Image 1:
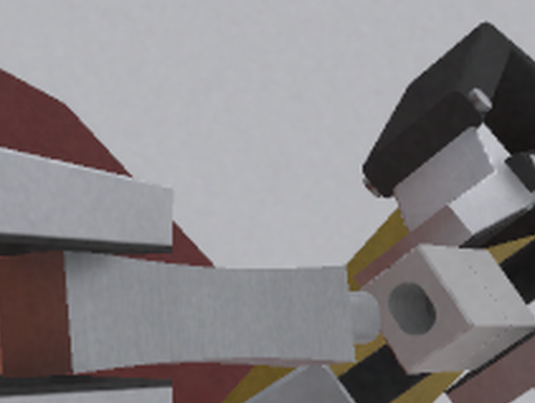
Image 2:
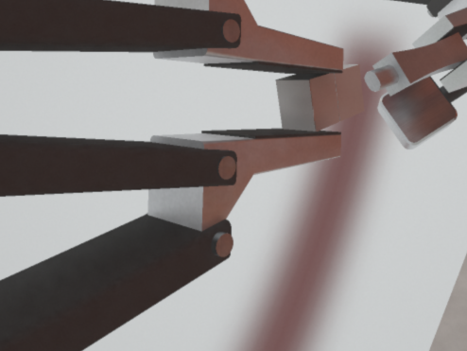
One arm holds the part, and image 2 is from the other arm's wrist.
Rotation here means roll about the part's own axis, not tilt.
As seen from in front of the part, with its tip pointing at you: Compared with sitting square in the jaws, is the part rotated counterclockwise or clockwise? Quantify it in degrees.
6° clockwise
